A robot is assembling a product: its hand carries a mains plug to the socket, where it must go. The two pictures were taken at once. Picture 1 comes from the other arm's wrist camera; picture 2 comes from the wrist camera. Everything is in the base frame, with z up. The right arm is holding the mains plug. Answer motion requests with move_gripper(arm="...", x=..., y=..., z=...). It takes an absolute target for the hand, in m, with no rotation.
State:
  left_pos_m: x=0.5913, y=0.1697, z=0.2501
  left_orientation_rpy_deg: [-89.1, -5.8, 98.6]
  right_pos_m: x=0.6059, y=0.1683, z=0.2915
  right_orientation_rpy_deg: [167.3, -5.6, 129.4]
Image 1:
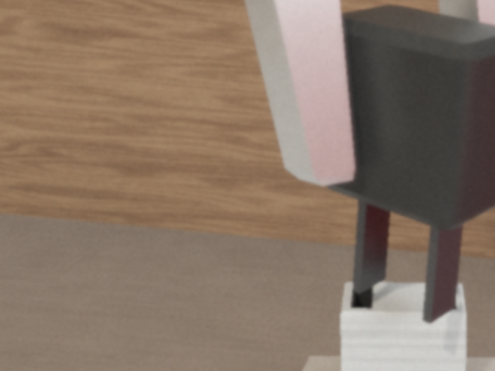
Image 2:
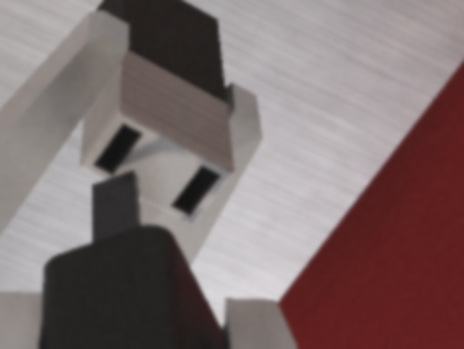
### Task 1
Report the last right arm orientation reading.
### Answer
[167.3, -5.6, 129.4]
